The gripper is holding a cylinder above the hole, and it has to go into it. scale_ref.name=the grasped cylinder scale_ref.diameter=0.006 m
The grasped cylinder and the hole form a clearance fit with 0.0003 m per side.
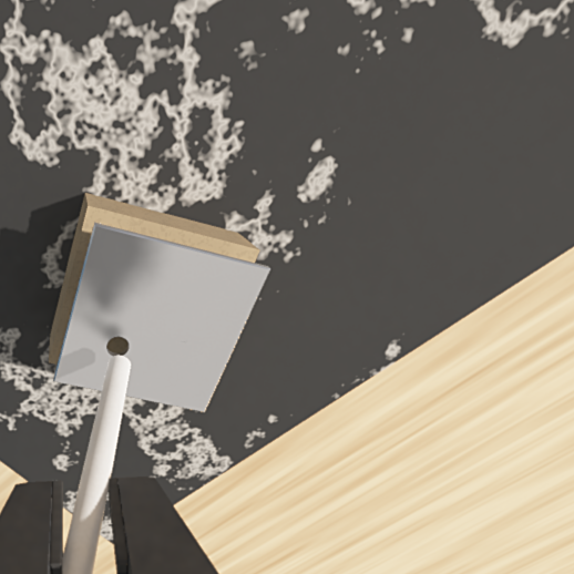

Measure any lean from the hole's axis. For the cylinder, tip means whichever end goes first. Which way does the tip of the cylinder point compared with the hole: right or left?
Right

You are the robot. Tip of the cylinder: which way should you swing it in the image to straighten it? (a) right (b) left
b

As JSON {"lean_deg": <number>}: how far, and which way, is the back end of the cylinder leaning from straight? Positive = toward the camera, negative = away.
{"lean_deg": -9}

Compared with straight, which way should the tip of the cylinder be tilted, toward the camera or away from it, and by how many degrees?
Away from the camera, 9°

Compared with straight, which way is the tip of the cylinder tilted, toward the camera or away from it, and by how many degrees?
Toward the camera, 9°
